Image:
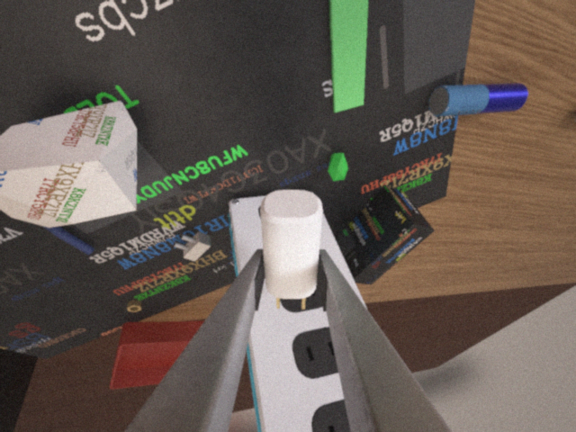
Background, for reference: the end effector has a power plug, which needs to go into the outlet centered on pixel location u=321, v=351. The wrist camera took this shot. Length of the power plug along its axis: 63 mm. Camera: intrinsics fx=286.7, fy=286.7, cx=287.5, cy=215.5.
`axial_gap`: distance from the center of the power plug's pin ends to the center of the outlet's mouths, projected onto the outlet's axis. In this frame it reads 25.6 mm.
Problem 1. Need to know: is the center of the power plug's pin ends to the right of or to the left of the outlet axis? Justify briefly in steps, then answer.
Tip at [290, 304], outlet at [321, 351]
Gap along the axis ≈ 25.6 mm
Pushed straight in, it lands at [286, 325]
Its miss has a component of 40.1 px to the left
Scale that way ≈ 1.81 px/mm
Offset = 40.1 / 1.81 = 22.2 mm
Final answer: left
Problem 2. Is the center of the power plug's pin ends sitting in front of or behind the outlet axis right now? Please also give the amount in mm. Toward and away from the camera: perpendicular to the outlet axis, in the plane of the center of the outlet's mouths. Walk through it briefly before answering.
Tip at [290, 304], outlet at [321, 351]
Gap along the axis ≈ 25.6 mm
Pushed straight in, it lands at [286, 325]
Its miss has a component of 12.3 px away from the viewer
Scale that way ≈ 1.76 px/mm
Offset = 12.3 / 1.76 = 7.0 mm
Final answer: behind, 7.0 mm
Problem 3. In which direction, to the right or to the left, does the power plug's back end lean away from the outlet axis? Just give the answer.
left
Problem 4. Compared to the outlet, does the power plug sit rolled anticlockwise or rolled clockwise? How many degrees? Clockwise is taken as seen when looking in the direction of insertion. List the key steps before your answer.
Across its tip, its midline runs from [276, 303] to [304, 304]
Matched to the outlet, that would run from [277, 306] to [304, 301]
So it's rolled about 15° clockwise
Final answer: clockwise, 15°
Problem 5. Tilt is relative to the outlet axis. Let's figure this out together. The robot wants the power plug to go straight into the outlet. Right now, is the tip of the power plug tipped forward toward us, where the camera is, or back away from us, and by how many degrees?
Forward toward us, 7 degrees.
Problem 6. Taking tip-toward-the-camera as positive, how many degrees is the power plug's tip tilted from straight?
7 degrees
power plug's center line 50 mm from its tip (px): [291, 228]
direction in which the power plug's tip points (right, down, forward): [0.00, 0.80, 0.60]
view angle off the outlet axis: 22°
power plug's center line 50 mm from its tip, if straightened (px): [301, 242]
